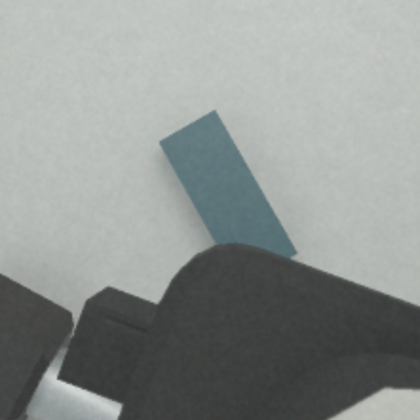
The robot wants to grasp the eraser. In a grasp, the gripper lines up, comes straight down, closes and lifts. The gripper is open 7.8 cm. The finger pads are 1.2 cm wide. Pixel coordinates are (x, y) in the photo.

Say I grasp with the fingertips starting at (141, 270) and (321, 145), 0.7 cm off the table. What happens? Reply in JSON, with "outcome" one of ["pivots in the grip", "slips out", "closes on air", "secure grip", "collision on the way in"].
{"outcome": "secure grip"}
